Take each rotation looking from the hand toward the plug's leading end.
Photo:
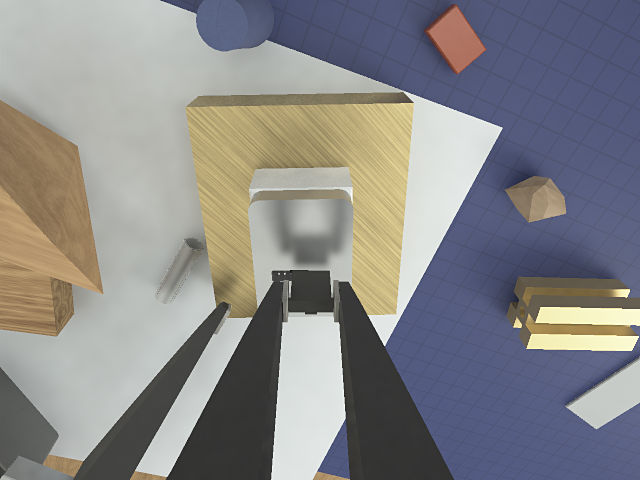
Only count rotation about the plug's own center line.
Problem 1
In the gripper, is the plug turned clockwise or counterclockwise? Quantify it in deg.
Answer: 0°
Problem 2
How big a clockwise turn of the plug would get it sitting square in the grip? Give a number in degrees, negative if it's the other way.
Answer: 0
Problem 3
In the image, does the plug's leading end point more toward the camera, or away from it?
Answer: Away
